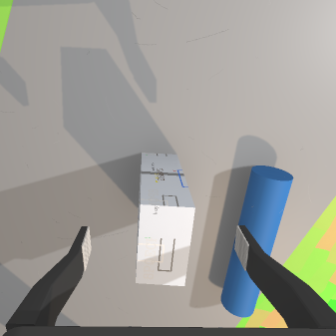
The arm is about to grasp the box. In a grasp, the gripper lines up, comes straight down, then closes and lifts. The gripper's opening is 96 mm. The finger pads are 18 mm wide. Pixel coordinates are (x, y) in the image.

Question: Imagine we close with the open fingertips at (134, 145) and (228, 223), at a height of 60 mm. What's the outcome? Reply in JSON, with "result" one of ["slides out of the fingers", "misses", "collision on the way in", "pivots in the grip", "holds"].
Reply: {"result": "slides out of the fingers"}
